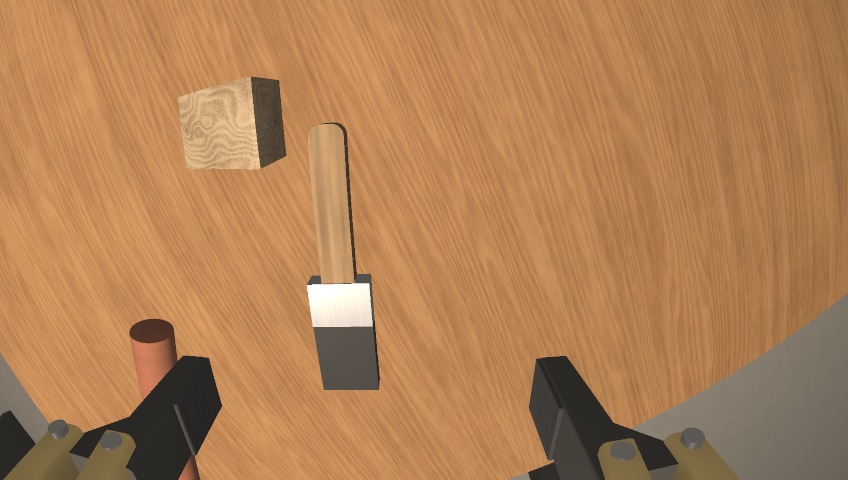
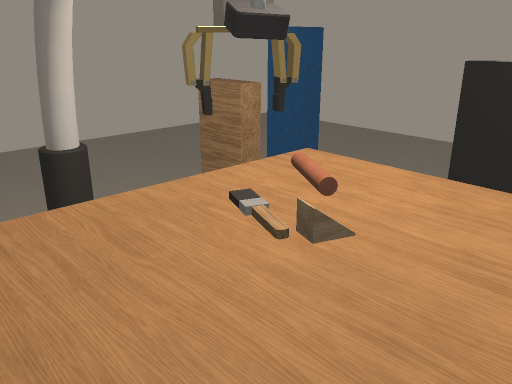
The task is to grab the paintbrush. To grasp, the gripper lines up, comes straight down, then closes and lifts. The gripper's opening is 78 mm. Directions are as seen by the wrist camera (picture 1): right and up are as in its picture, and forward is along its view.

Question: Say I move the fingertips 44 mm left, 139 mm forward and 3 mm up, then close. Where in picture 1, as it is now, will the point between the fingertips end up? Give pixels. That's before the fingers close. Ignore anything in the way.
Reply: (321, 297)

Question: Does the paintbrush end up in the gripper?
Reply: Yes
